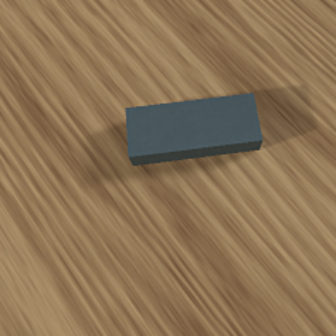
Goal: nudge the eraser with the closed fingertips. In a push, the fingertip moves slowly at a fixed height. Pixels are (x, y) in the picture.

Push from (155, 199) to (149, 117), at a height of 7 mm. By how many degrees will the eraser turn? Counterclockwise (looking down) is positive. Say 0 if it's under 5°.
-45
